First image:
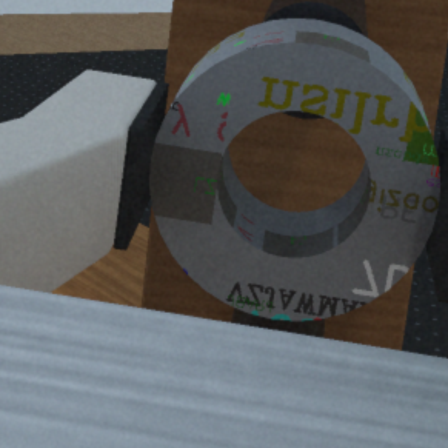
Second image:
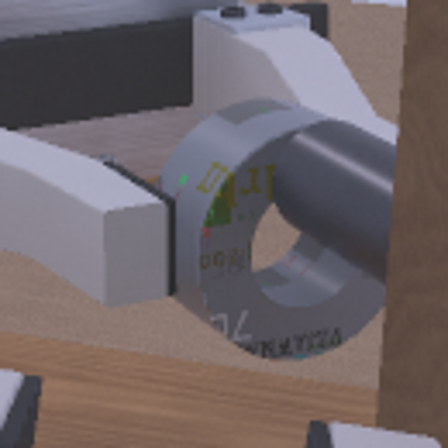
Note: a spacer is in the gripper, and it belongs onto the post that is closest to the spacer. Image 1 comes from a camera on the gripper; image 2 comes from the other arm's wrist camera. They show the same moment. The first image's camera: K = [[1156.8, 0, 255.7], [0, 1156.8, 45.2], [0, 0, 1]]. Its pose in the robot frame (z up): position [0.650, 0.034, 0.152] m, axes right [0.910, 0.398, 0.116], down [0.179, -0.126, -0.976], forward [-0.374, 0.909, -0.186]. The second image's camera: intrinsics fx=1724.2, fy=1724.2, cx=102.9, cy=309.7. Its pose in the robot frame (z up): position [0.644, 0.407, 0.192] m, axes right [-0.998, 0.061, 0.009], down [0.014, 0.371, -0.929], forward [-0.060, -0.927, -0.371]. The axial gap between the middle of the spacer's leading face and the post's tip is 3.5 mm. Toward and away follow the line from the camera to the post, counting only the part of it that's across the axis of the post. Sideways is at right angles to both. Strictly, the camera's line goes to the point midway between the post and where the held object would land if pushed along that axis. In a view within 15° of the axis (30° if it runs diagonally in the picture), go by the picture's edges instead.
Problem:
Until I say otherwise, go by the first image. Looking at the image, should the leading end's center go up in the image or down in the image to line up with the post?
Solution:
Up

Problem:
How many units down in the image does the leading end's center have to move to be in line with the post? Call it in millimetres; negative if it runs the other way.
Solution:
-11

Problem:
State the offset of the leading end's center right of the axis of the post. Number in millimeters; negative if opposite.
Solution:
-1

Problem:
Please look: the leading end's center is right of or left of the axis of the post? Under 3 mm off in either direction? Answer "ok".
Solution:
ok

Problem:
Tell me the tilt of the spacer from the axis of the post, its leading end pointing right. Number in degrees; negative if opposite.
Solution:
-1
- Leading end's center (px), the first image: [297, 146]
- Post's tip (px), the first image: [309, 61]
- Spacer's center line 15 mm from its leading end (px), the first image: [294, 181]
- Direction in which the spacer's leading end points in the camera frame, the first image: [0.06, -0.20, 0.98]
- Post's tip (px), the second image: [324, 177]
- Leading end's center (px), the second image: [309, 245]
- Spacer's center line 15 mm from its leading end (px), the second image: [258, 216]
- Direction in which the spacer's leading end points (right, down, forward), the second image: [0.40, 0.32, -0.86]
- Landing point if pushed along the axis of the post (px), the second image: [321, 253]
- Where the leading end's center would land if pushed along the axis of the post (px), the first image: [298, 139]
